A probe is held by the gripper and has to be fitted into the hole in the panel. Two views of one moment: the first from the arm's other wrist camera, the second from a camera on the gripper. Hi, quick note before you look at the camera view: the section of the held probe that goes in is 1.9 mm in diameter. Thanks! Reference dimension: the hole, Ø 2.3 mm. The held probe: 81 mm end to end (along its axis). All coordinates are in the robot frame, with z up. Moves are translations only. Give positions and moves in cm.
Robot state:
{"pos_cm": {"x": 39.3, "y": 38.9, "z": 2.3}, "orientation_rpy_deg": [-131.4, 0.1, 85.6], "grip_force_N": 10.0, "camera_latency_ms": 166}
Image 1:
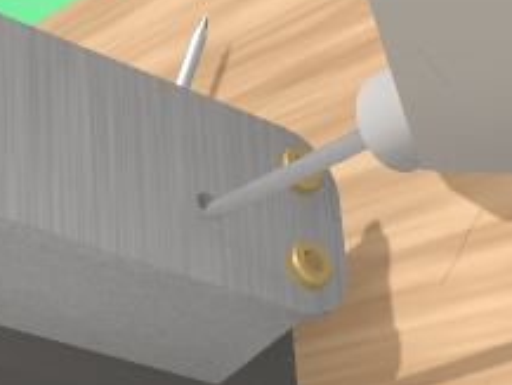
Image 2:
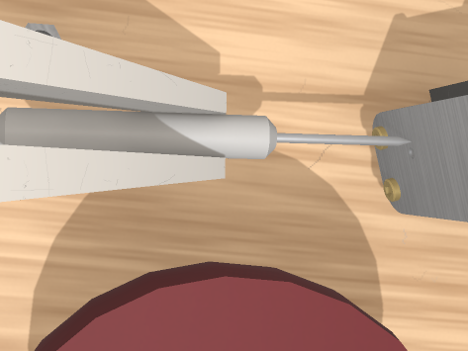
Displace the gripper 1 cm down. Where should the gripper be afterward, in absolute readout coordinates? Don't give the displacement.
{"x": 39.3, "y": 38.9, "z": 1.3}
